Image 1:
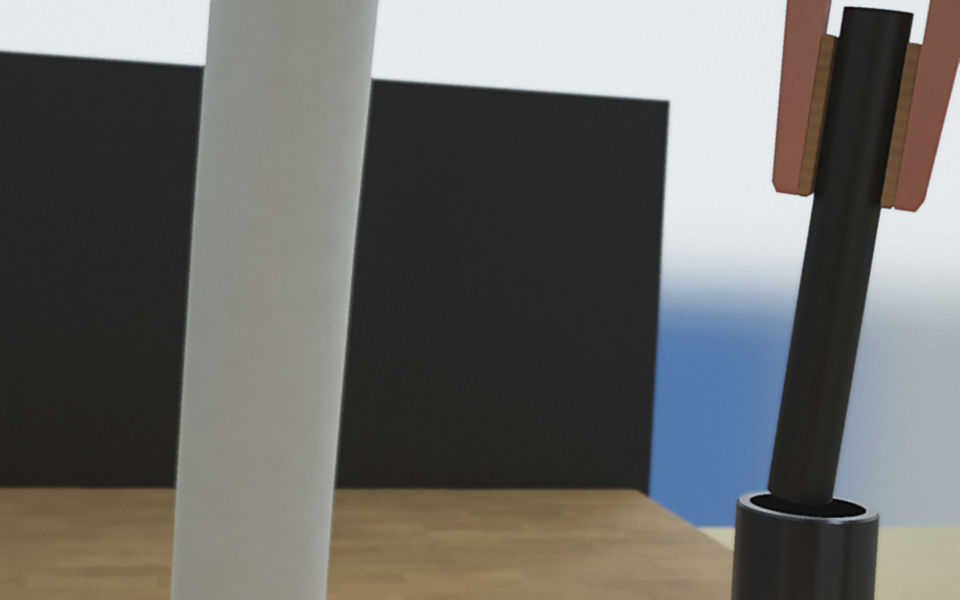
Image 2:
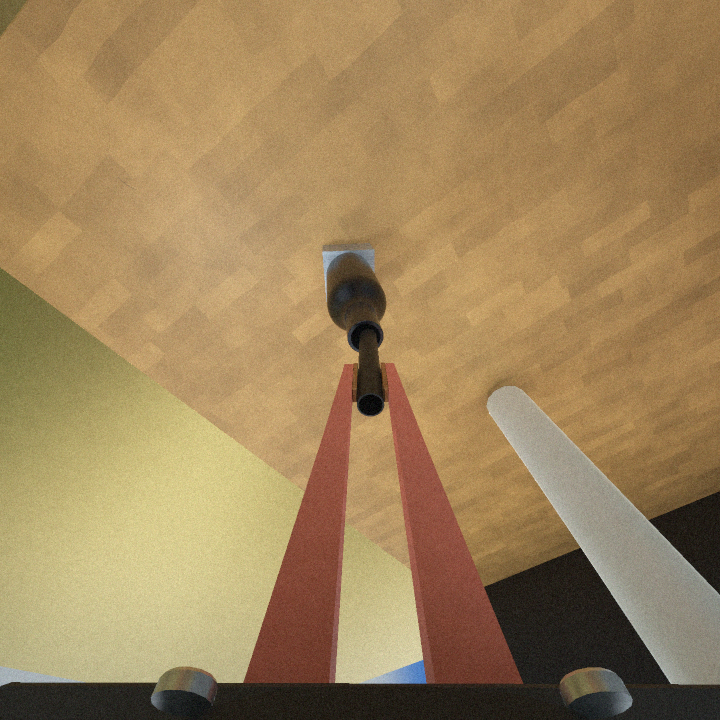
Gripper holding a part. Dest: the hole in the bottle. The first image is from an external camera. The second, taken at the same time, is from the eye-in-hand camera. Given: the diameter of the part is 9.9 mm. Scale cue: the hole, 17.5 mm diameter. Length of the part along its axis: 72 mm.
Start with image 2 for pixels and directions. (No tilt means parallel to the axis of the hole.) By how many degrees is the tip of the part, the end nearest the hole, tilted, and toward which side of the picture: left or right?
5° to the right

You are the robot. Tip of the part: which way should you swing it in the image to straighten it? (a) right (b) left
b

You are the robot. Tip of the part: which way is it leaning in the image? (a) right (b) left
a

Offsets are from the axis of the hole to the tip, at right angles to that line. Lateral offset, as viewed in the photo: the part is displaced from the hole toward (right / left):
Right

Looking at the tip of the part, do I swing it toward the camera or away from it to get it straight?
Toward
